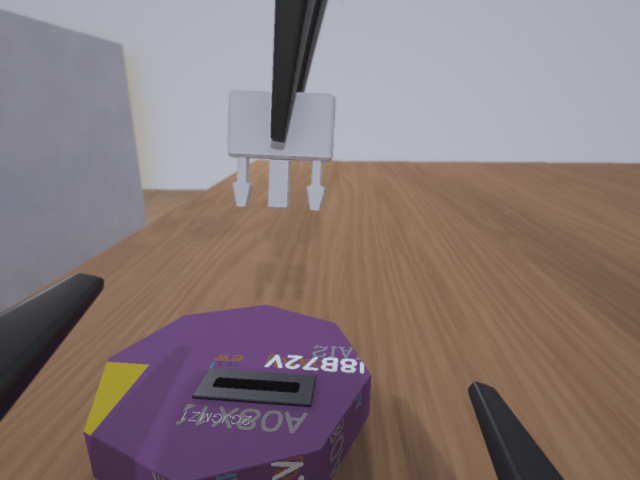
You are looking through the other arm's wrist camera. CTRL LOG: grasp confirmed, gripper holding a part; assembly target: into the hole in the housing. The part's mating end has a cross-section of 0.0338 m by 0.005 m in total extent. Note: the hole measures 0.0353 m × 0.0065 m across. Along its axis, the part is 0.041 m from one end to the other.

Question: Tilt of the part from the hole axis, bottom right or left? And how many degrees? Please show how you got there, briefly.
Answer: Bottom at (278, 207)
20 mm back along its center line: (280, 152)
If it were straight, that would be at (276, 152)
The difference has a component of 4.2 px right
At about 2.81 px/mm, that's 4.2 / 2.81 = 1.5 mm
Its upper end leans asin(1.5 / 20) = 4° that way, so its bottom points left
So: 4° left
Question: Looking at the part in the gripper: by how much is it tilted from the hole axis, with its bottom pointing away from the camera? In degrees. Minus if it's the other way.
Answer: -10
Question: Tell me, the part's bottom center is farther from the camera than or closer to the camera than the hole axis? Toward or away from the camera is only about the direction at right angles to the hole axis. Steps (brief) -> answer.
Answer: Bottom at (278, 207), hole at (256, 384)
Gap along the axis ≈ 71.5 mm
Pushed straight in, it lands at (283, 372)
Its miss has a component of 9.5 px farther from the camera
Scale that way ≈ 1.52 px/mm
Offset = 9.5 / 1.52 = 6.2 mm
So: Farther
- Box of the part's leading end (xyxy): [236, 205, 320, 210]
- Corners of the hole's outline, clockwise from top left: (216, 376), (300, 382), (298, 393), (211, 387)
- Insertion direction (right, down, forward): [0.00, 0.95, 0.31]
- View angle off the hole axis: 53°
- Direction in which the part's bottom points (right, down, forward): [-0.05, 0.99, 0.13]
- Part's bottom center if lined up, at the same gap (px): (246, 213)
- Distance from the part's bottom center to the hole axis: 13.0 mm
